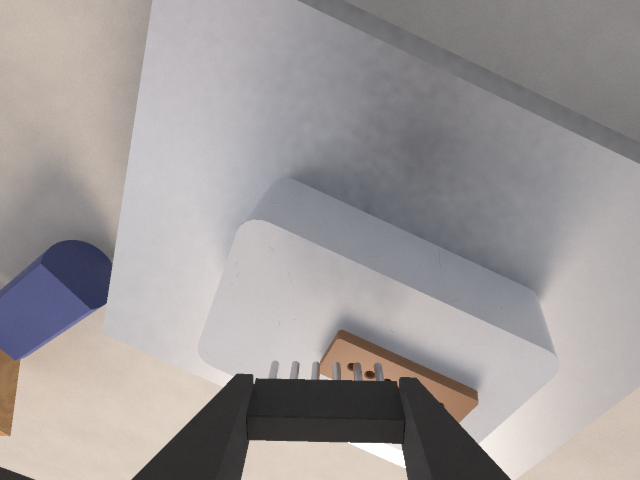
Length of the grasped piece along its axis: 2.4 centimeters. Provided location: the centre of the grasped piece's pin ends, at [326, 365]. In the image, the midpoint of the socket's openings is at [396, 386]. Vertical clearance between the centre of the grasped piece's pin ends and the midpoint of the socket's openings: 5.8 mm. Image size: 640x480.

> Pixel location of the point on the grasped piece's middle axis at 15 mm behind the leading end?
[325, 403]
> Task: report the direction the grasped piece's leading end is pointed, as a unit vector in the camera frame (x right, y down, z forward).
[0.02, -0.28, 0.96]
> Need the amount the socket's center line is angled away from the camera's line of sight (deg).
49.0
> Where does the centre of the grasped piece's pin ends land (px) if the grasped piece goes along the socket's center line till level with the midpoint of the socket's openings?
[330, 348]
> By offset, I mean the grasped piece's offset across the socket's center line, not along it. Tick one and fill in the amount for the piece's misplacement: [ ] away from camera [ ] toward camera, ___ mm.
Toward camera, 9.2 mm
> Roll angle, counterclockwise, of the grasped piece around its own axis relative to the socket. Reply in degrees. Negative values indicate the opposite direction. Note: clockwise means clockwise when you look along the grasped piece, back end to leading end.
23.1
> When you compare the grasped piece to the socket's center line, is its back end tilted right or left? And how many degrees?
9.2° right
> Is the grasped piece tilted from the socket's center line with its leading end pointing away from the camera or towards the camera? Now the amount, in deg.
16.2° away
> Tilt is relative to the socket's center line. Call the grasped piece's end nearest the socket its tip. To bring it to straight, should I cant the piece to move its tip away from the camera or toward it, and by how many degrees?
Tip toward the camera, 16.2°
